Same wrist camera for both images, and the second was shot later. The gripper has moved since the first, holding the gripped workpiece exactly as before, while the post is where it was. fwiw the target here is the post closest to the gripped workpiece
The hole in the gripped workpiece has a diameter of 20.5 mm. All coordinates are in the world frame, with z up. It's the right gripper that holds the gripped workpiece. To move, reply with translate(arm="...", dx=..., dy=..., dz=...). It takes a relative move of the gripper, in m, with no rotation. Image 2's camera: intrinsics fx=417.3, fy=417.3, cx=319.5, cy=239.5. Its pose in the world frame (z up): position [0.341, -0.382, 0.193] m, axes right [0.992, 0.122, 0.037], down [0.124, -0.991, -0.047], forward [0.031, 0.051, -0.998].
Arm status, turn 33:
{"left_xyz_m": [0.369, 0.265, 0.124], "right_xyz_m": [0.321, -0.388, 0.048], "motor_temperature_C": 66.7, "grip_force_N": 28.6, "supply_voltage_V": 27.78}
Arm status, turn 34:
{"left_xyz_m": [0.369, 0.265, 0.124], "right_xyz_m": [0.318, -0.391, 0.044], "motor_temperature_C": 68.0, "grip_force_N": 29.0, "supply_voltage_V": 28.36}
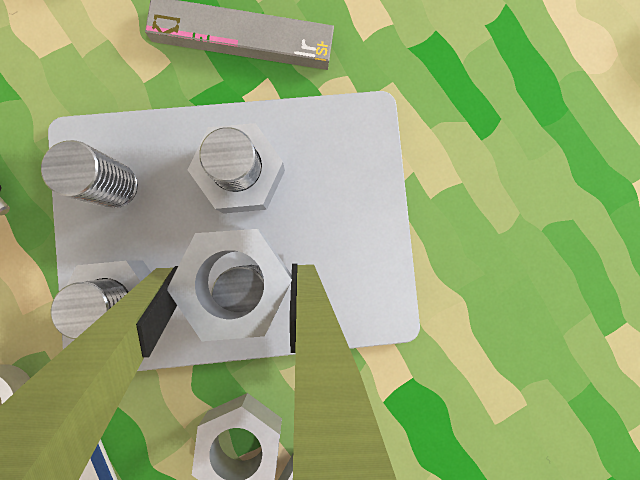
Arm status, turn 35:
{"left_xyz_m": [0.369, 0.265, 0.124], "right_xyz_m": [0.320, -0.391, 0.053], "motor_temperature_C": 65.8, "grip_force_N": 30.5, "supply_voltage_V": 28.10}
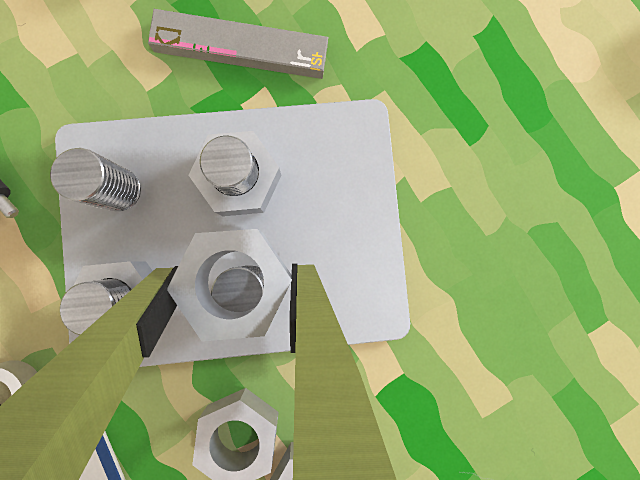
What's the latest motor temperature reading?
65.8 C
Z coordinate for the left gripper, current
0.124 m
